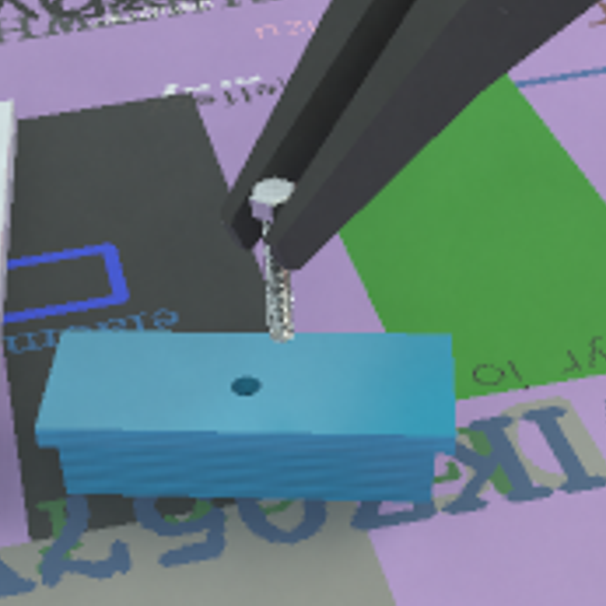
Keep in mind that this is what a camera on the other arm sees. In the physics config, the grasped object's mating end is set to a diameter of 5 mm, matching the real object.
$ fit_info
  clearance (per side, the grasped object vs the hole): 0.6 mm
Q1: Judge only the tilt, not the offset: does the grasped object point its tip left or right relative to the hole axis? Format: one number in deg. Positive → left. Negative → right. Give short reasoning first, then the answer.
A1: Tip at (281, 335)
30 mm back along its center line: (274, 205)
If it were straight, that would be at (278, 204)
The difference has a component of 4.7 px left
At about 5.48 px/mm, that's 4.7 / 5.48 = 0.9 mm
Its tail end leans asin(0.9 / 30) = 2° that way, so its tip points right
Answer: -2
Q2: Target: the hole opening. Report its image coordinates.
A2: (245, 386)
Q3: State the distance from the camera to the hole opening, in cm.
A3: 27.2 cm
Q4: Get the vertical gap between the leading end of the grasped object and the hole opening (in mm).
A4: 12.3
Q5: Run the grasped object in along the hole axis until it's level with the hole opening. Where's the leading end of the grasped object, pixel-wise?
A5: (282, 383)
